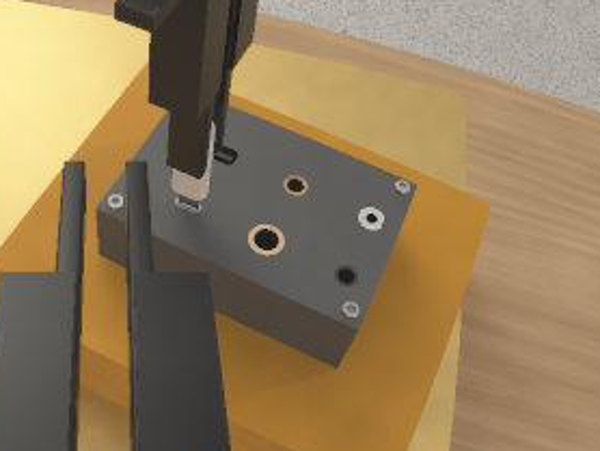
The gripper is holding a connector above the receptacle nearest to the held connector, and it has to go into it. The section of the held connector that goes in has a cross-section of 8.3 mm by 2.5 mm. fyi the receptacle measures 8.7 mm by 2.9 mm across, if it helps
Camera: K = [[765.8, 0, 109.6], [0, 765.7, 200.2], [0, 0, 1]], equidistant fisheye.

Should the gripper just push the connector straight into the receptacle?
Yes. It's lined up and straight, so guide it straight in.
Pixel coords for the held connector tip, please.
[188, 200]
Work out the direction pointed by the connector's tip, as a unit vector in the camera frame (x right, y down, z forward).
[0.03, 0.59, 0.80]
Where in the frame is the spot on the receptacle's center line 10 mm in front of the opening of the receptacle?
[189, 188]
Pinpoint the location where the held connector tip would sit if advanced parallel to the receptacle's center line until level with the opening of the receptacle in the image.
[188, 204]
